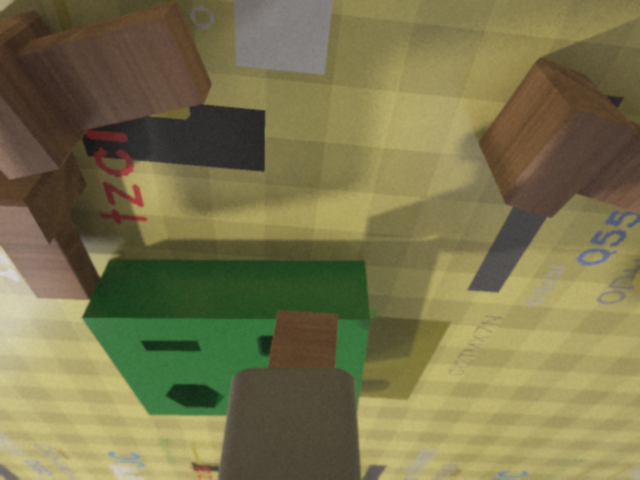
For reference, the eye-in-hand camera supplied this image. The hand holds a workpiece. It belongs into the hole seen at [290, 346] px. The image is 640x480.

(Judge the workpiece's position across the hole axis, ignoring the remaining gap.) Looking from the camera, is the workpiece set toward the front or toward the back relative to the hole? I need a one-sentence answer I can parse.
It is set toward the front.
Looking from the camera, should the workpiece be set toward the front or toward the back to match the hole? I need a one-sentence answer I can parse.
It should be set toward the back.
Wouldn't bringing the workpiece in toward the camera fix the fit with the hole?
No
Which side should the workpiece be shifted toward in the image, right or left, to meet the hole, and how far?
Left, 4.5 mm
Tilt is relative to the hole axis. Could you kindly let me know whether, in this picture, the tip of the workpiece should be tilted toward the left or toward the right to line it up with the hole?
The tip should be tilted toward the left.
